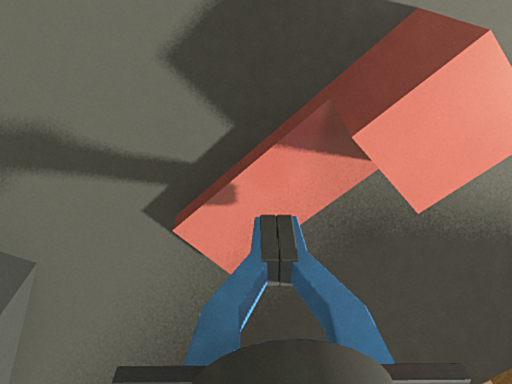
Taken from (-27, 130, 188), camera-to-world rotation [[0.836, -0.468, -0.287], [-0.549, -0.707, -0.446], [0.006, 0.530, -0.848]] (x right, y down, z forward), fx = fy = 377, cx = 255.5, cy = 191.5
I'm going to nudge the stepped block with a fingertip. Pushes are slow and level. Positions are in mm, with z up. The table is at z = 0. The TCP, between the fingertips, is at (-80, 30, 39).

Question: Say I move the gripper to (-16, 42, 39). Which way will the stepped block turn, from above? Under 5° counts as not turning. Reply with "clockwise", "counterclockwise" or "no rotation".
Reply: no rotation

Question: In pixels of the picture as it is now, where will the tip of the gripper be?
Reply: (388, 141)

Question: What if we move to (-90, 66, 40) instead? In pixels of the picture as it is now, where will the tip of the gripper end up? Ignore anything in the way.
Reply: (215, 185)

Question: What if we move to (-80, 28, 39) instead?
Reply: (277, 228)
